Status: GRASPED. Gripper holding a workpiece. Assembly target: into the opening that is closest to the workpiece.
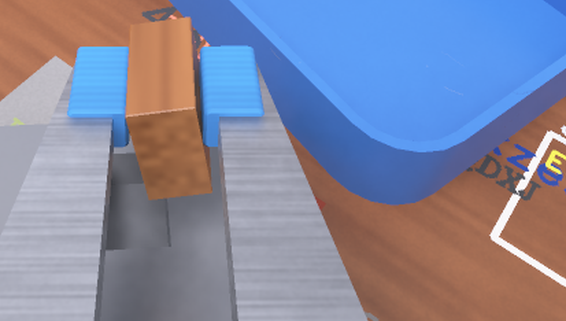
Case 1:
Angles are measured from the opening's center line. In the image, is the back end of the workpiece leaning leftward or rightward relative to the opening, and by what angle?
Leftward, 10°

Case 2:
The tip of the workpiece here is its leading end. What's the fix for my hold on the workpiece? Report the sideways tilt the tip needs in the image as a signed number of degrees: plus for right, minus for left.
-10°

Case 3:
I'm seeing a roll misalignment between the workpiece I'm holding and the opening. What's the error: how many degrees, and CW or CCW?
4° CW

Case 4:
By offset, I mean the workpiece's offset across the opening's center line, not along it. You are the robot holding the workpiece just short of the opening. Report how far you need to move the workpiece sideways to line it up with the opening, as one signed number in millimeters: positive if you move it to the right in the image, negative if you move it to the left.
-8.5 mm

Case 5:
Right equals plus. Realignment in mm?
-8.5 mm

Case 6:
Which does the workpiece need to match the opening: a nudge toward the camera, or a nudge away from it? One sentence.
It needs a nudge away from the camera.

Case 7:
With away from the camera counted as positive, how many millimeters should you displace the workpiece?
2.3 mm

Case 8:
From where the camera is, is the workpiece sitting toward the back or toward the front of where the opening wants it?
front

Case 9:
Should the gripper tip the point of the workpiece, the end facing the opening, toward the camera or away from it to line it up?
Toward the camera

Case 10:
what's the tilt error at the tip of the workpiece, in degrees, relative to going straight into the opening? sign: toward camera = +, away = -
-4°

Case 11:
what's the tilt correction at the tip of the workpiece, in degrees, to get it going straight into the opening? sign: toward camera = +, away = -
+4°
